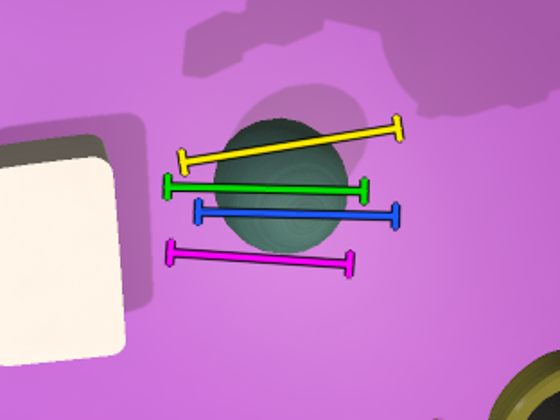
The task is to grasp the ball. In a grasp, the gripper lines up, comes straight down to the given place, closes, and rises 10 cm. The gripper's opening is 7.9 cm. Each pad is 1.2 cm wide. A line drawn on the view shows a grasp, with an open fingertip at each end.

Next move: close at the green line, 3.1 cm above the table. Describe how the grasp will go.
It's held firmly, and lifts cleanly.
